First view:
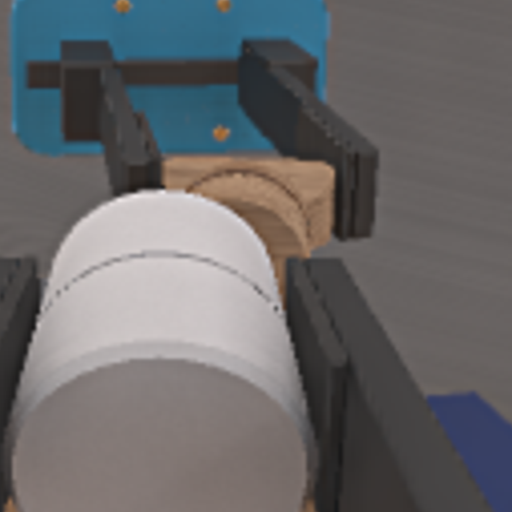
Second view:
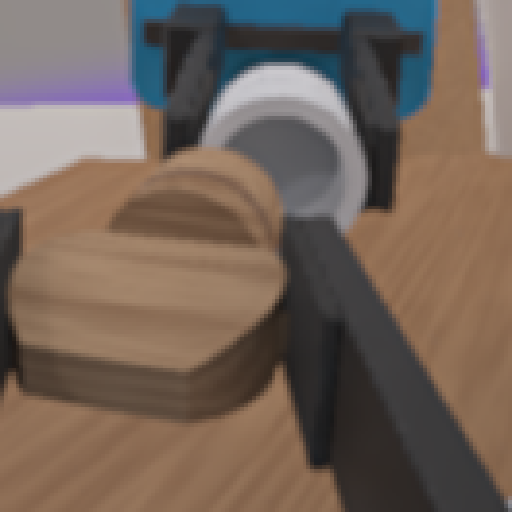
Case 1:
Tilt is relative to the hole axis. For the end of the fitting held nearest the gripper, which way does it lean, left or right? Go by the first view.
right
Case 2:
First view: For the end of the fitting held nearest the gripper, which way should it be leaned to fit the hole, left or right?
left
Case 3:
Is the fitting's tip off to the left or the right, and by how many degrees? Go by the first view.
The left, 7°
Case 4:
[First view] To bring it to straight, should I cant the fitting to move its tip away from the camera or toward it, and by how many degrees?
Tip away from the camera, 4°
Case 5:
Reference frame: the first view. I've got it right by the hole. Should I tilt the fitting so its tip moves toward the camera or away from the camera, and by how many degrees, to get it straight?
Tip away from the camera, 4°
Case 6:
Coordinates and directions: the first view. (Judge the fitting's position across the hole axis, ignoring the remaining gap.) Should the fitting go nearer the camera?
Yes
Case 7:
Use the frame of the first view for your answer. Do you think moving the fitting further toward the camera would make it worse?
No
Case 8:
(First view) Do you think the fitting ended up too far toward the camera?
No
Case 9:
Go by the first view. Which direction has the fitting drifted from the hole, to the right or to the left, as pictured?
It has drifted to the right.
